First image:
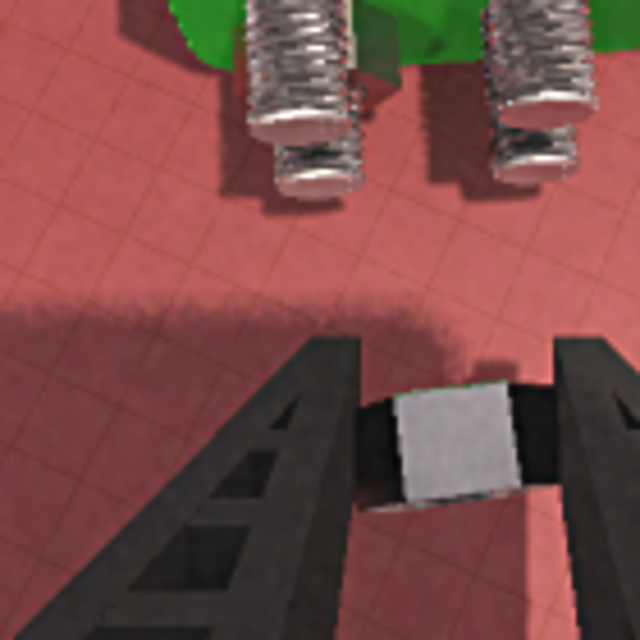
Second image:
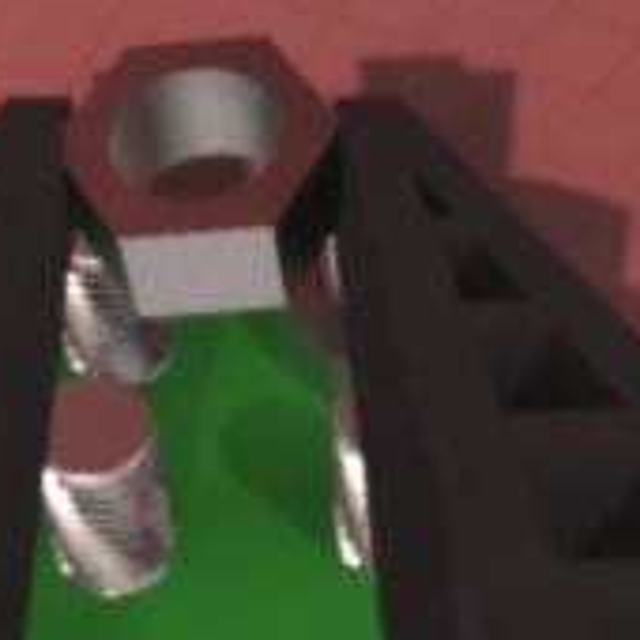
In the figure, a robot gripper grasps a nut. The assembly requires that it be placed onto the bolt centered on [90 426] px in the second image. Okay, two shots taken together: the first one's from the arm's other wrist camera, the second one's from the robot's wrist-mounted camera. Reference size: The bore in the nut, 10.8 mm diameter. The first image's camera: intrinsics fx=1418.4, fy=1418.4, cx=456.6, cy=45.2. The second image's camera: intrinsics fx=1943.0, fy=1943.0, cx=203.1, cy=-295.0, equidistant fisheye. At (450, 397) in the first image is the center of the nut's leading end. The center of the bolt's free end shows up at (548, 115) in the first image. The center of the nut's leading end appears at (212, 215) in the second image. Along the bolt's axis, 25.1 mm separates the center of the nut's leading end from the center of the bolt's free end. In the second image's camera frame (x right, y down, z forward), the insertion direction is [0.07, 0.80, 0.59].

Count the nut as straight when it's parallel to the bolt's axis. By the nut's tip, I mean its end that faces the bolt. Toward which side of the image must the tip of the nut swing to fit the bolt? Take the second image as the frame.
Left
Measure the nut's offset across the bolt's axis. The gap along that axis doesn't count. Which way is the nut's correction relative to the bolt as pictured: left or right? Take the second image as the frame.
Left
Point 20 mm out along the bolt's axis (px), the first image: (569, 329)
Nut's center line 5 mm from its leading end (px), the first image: (458, 456)
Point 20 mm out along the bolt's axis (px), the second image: (56, 271)
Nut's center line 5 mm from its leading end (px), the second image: (202, 168)
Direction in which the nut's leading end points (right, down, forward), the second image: [0.13, 0.80, 0.59]
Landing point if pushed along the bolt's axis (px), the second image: (234, 418)
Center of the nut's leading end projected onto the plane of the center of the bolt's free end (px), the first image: (432, 123)
